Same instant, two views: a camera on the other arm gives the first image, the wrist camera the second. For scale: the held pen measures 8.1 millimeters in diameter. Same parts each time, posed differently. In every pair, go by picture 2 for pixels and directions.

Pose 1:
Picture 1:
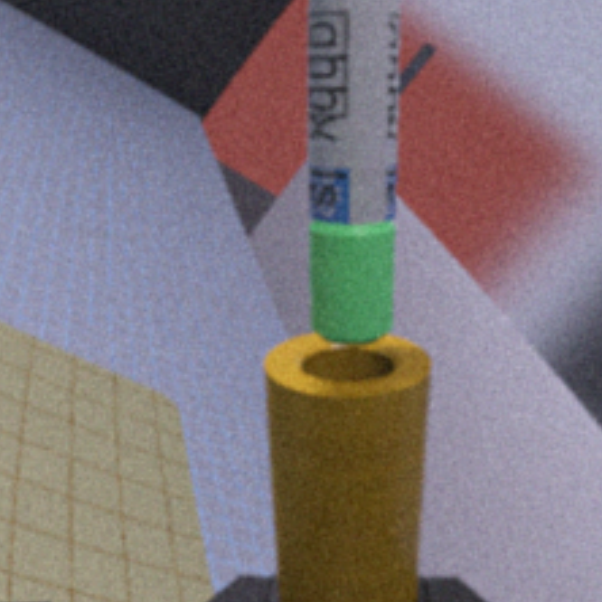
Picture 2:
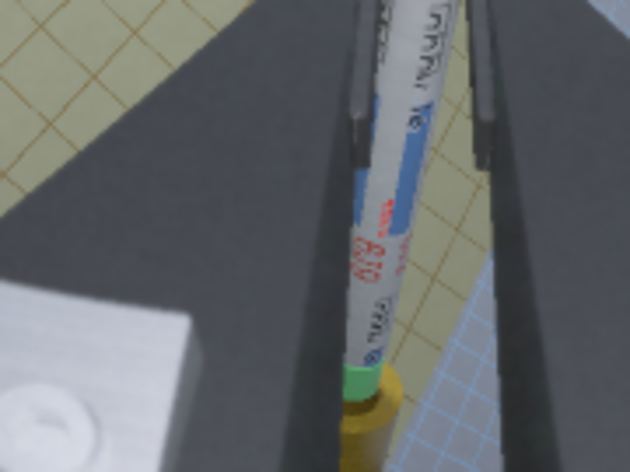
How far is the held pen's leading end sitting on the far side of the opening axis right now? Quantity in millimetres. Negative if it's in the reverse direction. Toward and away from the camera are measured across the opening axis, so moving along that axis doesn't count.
-0.1
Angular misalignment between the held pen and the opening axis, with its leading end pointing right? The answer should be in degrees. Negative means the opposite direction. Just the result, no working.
0
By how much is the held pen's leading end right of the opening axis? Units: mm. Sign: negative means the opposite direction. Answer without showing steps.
0.3
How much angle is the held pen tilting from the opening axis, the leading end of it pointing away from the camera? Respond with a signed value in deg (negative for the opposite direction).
0

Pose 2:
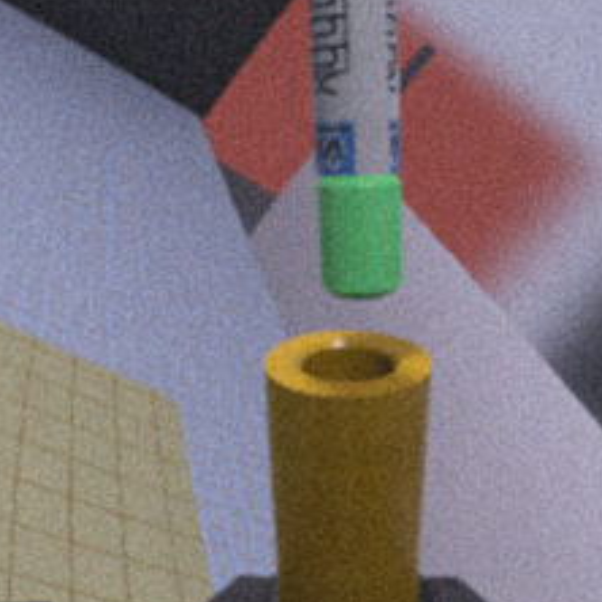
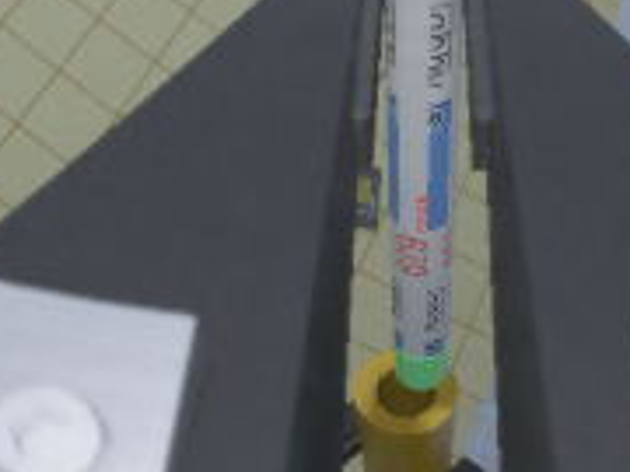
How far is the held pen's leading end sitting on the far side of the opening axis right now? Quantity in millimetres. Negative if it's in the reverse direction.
0.7
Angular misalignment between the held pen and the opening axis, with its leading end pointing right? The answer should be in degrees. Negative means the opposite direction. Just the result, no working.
0
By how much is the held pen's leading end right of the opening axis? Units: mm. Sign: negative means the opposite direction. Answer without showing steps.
2.3
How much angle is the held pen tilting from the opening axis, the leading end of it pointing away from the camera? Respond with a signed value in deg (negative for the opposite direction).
-3

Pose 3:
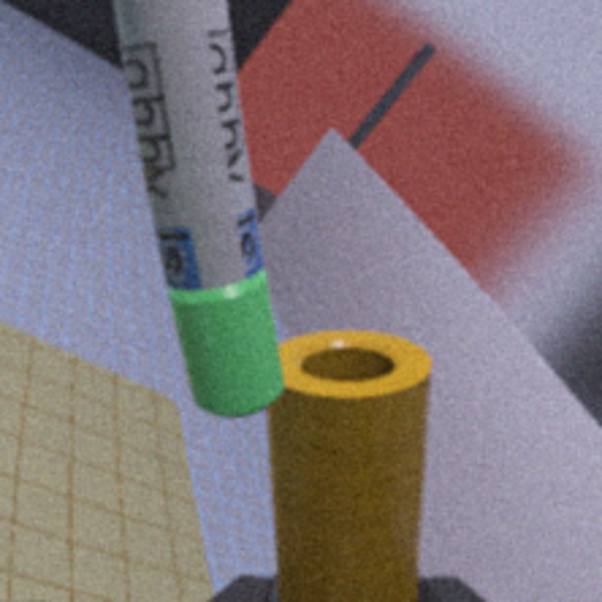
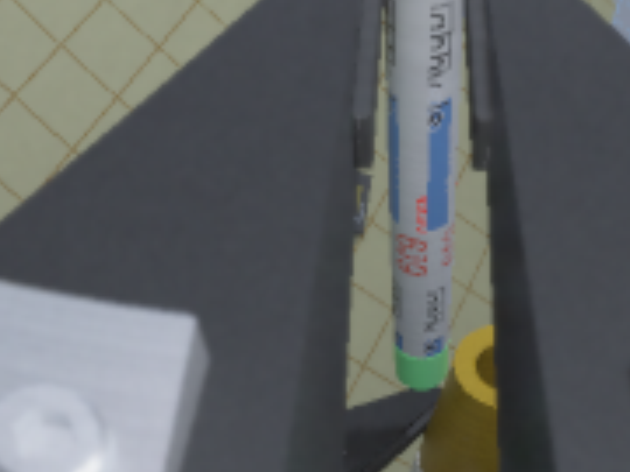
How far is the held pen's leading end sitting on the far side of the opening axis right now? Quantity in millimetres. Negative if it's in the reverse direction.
-6.5
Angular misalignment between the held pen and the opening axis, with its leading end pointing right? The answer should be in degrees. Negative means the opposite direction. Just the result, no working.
8
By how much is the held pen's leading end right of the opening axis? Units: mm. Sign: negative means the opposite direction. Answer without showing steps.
-12.1

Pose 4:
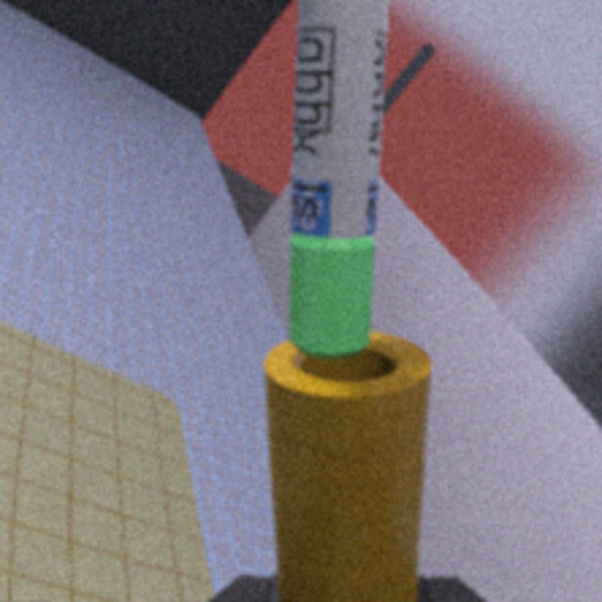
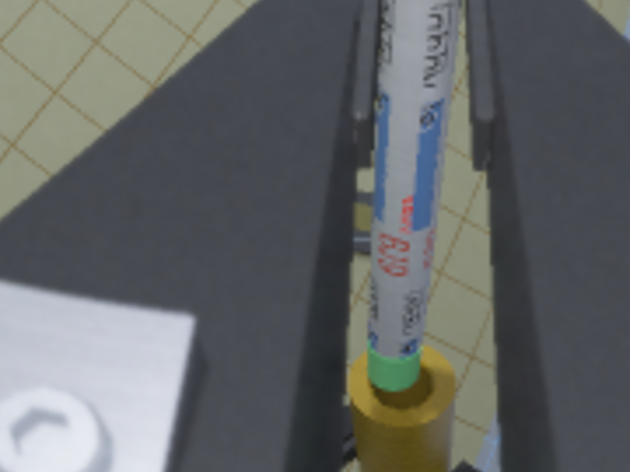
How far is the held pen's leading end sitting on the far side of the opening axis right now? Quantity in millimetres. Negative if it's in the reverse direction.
1.3
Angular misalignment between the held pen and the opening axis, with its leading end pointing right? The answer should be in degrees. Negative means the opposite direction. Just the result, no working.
-3
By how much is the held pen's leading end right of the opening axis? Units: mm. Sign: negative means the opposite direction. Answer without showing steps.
-1.4
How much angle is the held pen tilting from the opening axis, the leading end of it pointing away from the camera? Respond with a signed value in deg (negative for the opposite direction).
0

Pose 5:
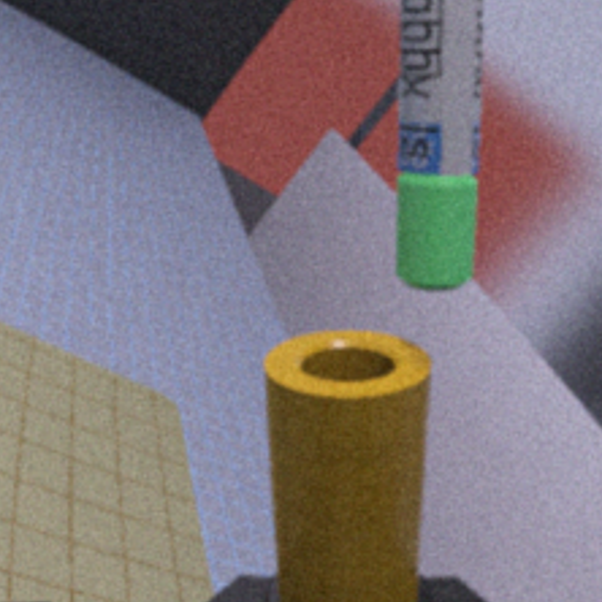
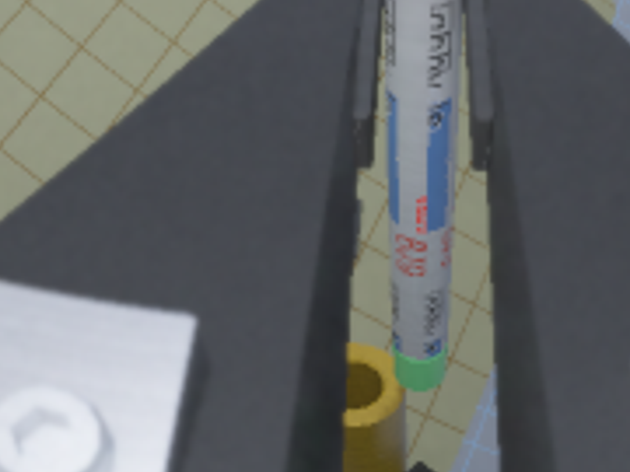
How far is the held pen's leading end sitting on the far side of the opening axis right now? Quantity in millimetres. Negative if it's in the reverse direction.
-1.7
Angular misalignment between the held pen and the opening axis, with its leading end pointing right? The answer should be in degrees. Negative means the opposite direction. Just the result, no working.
0
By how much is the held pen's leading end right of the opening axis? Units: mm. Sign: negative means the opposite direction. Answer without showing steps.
10.5
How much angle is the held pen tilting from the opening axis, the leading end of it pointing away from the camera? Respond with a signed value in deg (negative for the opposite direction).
0
